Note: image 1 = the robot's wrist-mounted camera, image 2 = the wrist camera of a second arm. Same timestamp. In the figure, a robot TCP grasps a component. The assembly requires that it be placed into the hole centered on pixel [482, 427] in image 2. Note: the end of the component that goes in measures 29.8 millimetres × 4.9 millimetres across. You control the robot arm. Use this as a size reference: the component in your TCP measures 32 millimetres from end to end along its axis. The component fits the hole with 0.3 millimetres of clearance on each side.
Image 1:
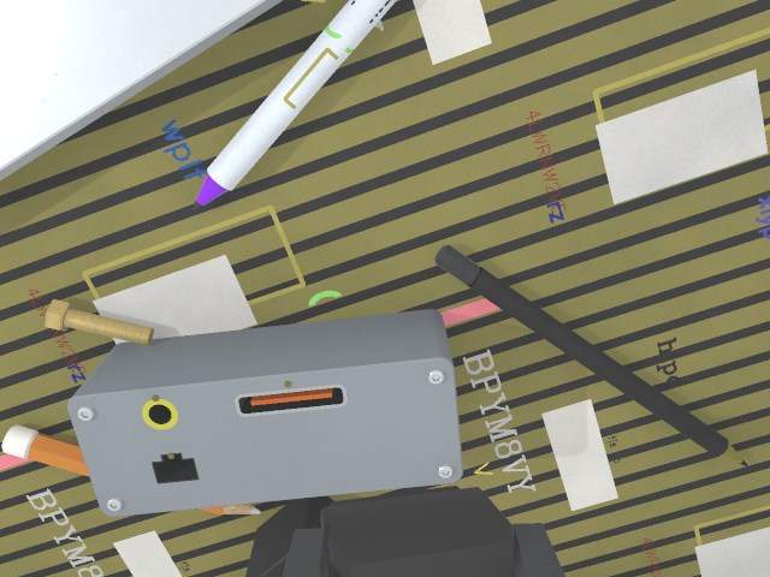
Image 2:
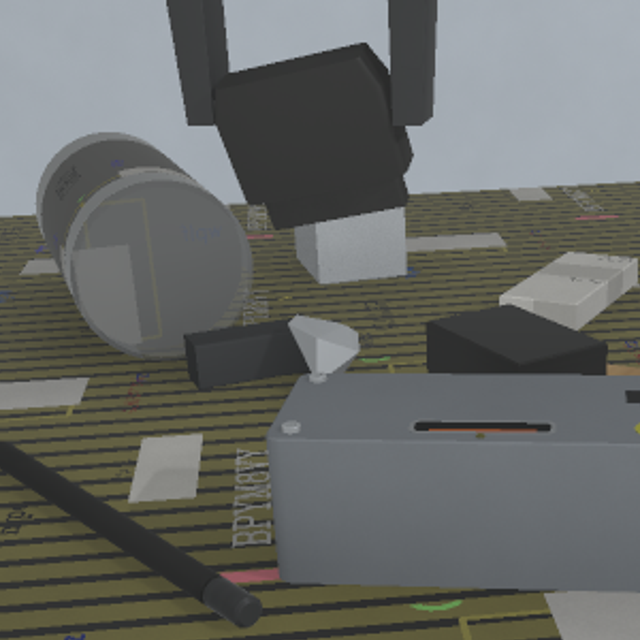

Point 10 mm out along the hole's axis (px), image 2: (481, 384)
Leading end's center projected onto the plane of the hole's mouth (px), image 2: (353, 420)
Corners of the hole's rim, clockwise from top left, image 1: (237, 397), (341, 386), (344, 403), (241, 414)
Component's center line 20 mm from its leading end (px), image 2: (310, 124)
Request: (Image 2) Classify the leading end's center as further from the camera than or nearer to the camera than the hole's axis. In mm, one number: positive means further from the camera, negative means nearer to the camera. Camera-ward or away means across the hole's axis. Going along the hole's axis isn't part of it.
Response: 6
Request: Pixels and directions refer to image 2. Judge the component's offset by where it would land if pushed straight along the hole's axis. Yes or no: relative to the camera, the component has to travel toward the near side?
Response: Yes
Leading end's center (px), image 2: (341, 213)
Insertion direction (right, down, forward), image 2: [0.03, 0.90, 0.44]
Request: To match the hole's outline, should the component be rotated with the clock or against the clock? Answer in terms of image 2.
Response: against
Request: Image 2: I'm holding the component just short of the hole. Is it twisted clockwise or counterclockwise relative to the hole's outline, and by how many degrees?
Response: Clockwise, 5 degrees.
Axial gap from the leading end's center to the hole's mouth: 47 mm
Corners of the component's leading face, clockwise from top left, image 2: (279, 220), (410, 195), (406, 206), (273, 231)
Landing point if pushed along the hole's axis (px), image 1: (392, 398)
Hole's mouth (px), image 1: (291, 400)
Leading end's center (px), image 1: (396, 503)
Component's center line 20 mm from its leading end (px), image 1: (417, 544)
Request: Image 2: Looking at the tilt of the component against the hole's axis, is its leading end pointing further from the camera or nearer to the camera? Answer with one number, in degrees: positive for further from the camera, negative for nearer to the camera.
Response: 13
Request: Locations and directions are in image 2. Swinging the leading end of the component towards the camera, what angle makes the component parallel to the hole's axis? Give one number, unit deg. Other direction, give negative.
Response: 13
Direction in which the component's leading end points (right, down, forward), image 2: [0.27, 0.75, 0.61]
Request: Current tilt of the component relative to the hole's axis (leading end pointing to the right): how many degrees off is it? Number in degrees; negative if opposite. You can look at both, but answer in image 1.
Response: -9
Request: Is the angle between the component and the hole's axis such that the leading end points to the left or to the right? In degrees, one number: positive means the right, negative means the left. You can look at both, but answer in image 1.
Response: -9
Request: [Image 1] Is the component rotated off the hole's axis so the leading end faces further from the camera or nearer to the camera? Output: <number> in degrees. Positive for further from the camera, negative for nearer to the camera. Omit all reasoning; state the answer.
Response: 17
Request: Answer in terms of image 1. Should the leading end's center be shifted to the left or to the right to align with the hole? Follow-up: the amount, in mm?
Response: 29 mm left
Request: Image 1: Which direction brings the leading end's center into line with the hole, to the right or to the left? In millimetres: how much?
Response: 29 mm left
